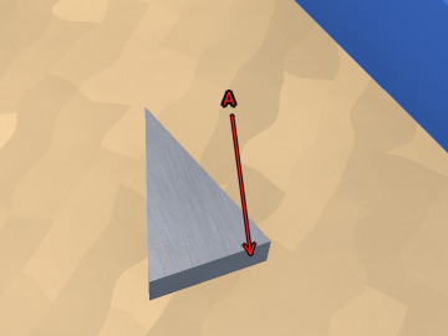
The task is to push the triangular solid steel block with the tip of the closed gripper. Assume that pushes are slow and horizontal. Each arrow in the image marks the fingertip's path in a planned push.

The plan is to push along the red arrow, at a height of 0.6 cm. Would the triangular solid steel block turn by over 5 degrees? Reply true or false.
true
